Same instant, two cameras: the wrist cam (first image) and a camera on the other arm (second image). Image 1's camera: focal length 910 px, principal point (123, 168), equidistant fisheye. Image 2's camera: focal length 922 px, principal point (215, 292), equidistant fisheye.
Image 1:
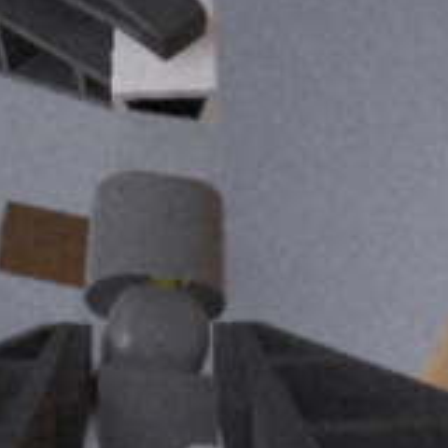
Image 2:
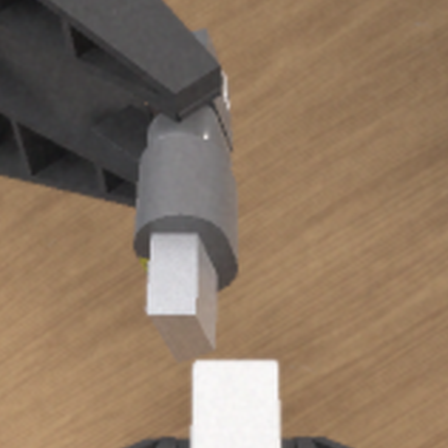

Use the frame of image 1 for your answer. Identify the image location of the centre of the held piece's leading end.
(160, 128)
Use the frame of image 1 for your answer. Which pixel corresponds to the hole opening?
(166, 111)
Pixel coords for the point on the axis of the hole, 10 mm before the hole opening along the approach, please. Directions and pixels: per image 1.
(166, 160)
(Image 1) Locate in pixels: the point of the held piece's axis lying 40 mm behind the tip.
(152, 375)
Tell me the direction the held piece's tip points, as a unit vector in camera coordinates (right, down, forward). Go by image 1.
[0.05, -0.79, 0.62]
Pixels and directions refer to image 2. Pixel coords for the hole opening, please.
(235, 397)
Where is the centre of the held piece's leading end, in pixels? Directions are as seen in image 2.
(184, 336)
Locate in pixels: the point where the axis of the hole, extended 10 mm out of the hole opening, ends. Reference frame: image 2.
(235, 334)
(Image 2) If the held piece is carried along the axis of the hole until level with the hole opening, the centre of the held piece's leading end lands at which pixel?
(182, 395)
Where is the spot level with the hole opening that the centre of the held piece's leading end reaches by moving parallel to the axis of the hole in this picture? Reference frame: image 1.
(160, 82)
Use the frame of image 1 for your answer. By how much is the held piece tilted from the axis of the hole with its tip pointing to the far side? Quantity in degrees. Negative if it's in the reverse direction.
+0.1
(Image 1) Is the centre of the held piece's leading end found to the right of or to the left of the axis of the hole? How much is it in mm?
left, 1 mm
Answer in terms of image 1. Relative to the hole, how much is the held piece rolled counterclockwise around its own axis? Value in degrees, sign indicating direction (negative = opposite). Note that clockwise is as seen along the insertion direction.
-15.1
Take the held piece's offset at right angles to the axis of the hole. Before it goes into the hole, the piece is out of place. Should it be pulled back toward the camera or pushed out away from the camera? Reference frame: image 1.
Pushed out
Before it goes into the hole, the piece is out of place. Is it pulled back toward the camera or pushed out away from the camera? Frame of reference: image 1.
Pulled back
